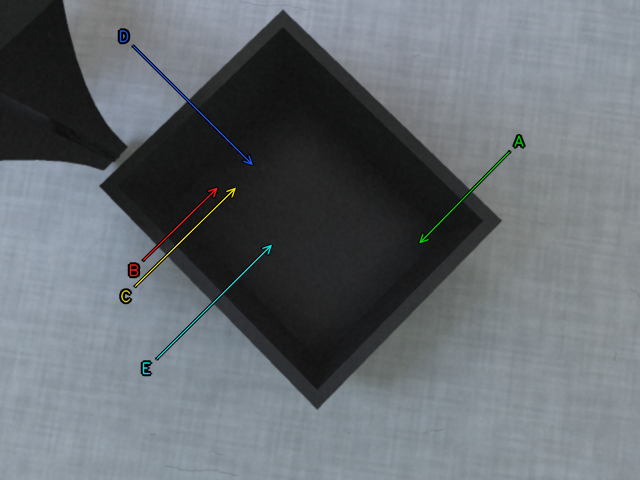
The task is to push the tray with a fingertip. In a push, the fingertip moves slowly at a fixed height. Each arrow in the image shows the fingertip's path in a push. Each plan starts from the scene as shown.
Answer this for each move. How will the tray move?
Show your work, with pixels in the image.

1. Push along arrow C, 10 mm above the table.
Center of mass: (303, 216)
Path: (135, 286) to (234, 188)
Looking along the push, its line passes 28 mm left of the center of mass.
Pushing on the left turns it clockwise.
Answer: It slides, and turns clockwise by about 25° (seen from above).

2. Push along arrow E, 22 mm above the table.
Center of mass: (303, 216)
Path: (156, 358) to (270, 245)
Looking along the push, its line passes 1 mm left of the center of mass.
That leaves almost no lever to turn it.
Answer: It slides along with almost no turn.

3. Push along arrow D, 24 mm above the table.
Center of mass: (303, 216)
Path: (133, 46) to (251, 164)
The line of the push goes through the center of mass.
That leaves almost no lever to turn it.
Answer: It slides along with almost no turn.
